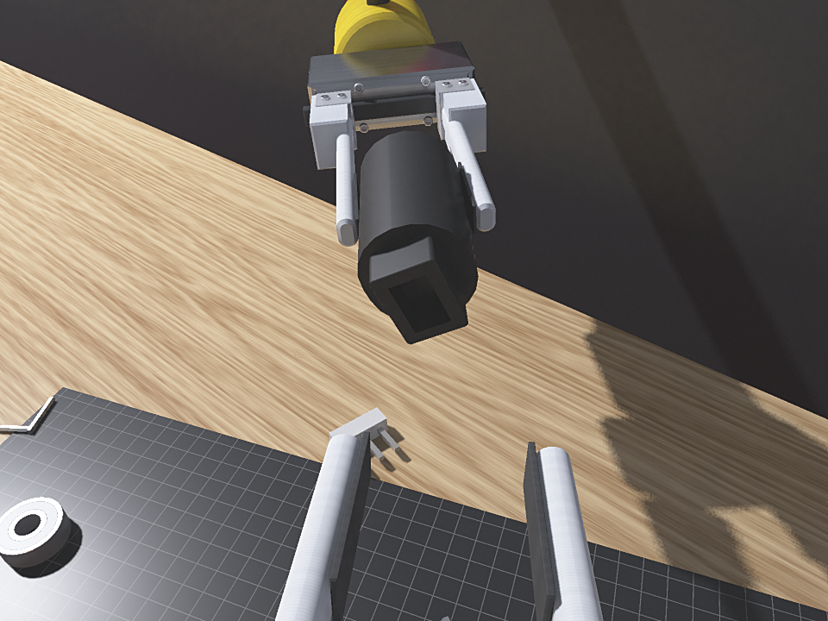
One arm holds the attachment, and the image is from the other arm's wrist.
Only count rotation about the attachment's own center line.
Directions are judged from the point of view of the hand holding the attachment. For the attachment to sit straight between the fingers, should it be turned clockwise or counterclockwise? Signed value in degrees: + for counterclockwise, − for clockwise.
19.9
